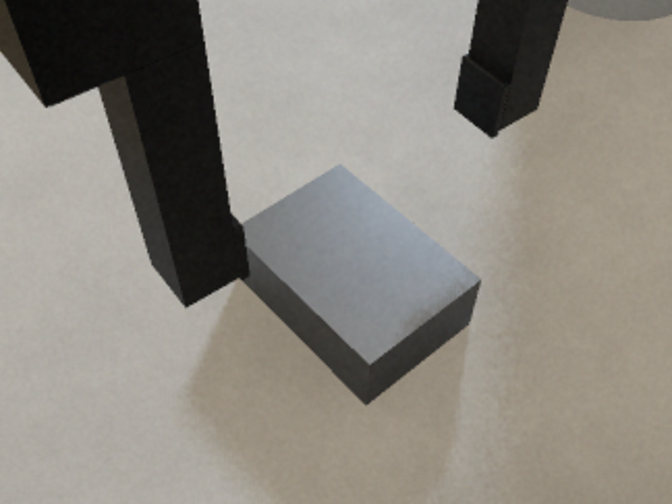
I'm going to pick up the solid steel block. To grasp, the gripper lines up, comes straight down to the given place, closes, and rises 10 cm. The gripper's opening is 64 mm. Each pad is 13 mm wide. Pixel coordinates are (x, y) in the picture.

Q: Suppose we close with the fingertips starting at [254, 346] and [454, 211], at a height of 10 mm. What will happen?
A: It's held firmly, and lifts cleanly.
